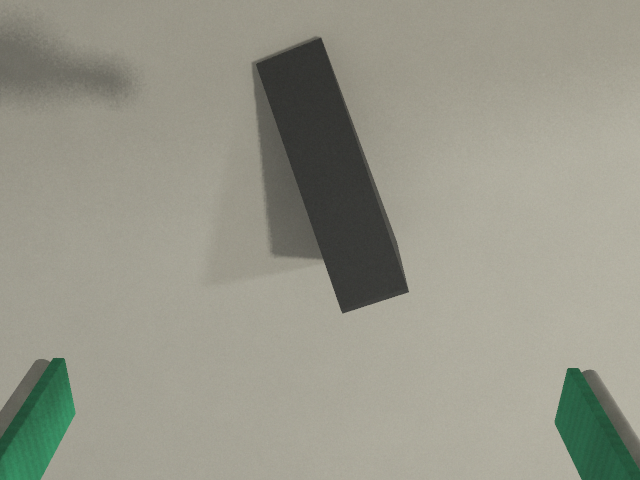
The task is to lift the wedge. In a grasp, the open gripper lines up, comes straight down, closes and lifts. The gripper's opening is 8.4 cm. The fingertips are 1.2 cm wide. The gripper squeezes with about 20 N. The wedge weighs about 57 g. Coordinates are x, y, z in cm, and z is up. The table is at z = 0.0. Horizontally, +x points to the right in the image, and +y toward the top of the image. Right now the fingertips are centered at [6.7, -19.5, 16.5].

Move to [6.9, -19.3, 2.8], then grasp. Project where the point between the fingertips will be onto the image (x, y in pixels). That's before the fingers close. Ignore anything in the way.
[325, 145]

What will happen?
The fingers miss it, and close on air.

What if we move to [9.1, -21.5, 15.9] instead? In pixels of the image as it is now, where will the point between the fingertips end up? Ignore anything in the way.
[435, 454]

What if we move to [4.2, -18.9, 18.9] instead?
[123, 468]

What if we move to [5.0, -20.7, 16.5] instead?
[222, 442]

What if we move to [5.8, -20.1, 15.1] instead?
[268, 366]
